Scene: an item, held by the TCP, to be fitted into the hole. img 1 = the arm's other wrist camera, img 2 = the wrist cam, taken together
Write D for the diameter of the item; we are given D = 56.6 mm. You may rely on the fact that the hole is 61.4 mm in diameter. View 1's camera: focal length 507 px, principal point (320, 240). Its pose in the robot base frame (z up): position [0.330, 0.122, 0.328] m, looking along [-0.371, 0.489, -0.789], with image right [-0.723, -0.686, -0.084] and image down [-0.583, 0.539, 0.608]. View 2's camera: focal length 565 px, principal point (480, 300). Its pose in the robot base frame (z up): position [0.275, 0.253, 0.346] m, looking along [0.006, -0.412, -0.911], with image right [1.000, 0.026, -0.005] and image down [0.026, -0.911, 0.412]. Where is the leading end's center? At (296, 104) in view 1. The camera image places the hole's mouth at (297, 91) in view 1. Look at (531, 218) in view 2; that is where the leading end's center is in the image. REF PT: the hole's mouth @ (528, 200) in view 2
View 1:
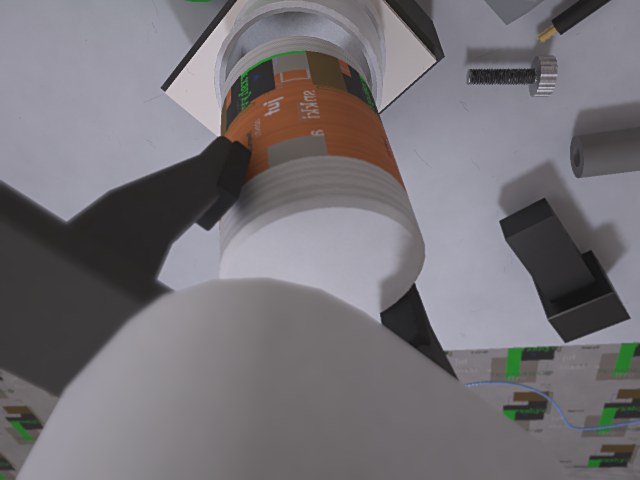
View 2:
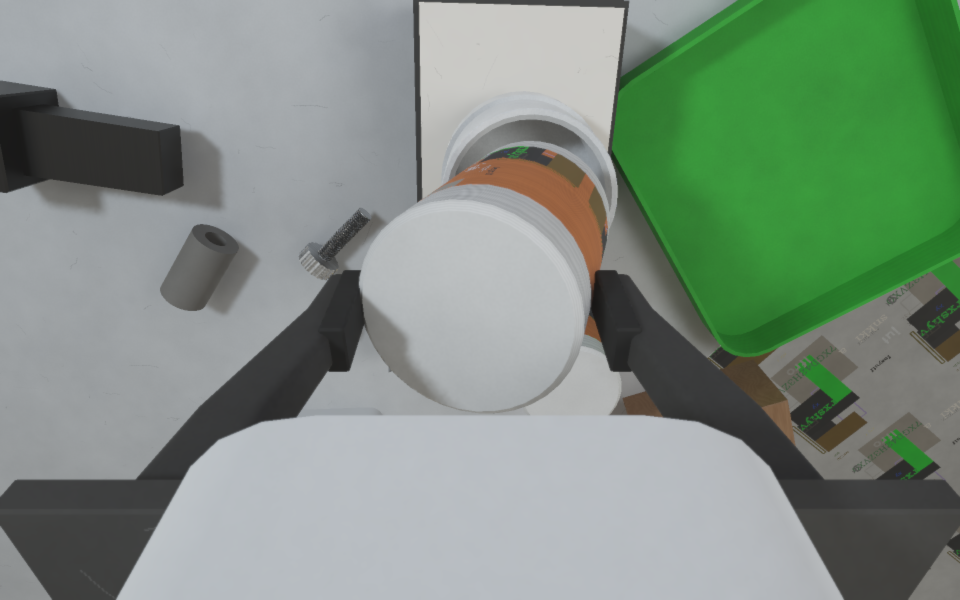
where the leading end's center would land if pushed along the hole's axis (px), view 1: (301, 88)

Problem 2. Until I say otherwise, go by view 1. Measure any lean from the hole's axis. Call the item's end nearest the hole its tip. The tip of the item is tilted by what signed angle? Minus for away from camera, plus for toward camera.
+5.9°

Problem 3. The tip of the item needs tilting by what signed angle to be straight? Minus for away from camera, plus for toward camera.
-5.9°
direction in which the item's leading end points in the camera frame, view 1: [-0.12, -0.73, 0.67]
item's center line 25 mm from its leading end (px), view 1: (302, 144)
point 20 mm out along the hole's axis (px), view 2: (532, 214)

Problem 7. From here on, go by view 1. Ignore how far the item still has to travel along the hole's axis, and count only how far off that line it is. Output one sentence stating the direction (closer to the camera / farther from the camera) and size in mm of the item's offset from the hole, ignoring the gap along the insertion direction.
The item is 2.0 mm closer to the camera.

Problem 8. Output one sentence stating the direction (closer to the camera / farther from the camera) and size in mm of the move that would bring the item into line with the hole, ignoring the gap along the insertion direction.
Move it 2.0 mm farther from the camera.
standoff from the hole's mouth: 17.2 mm
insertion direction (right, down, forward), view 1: [0.08, -0.61, 0.79]
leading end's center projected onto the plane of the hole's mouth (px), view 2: (528, 206)

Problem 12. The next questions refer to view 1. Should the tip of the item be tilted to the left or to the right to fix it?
The tip should be tilted to the right.

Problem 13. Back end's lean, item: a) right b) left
a
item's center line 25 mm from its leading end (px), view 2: (517, 240)

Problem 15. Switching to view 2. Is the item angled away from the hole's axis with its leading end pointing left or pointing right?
right

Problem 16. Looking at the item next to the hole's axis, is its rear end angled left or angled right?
left
